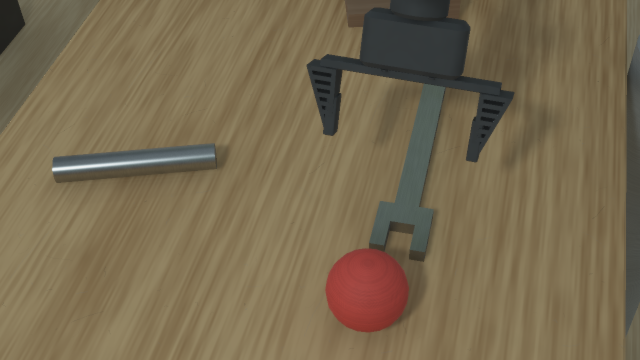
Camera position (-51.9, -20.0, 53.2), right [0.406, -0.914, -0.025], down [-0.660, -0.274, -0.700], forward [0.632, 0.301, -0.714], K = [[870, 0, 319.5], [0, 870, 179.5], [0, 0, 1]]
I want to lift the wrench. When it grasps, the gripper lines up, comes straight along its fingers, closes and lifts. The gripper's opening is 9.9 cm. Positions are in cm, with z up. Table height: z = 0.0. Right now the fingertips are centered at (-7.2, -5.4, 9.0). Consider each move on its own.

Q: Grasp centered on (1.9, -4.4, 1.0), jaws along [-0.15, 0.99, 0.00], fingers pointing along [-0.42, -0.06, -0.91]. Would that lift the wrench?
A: Yes

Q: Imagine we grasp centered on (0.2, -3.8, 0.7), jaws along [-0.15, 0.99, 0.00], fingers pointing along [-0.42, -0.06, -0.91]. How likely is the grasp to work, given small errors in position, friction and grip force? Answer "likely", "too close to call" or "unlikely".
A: likely

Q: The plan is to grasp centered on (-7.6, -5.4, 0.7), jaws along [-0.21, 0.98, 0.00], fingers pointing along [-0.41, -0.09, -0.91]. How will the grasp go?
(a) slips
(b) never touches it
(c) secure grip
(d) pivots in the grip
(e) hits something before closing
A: d

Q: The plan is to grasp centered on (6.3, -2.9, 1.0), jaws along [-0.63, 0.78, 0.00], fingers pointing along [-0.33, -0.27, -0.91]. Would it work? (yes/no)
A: no

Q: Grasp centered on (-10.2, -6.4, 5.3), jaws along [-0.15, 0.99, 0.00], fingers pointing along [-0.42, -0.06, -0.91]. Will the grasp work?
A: No

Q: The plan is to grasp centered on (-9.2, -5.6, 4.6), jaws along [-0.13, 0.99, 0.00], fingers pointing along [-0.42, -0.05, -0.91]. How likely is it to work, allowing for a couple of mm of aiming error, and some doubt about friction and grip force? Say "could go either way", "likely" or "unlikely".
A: unlikely

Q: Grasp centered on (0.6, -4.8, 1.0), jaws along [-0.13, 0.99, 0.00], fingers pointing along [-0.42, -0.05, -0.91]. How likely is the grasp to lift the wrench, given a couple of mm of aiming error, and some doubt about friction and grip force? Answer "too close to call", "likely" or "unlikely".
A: likely

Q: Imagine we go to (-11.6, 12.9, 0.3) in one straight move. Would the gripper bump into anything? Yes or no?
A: Yes

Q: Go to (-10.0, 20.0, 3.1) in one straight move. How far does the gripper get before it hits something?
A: All the way

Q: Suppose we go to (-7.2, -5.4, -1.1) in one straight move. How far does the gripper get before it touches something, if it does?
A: About 8.7 cm
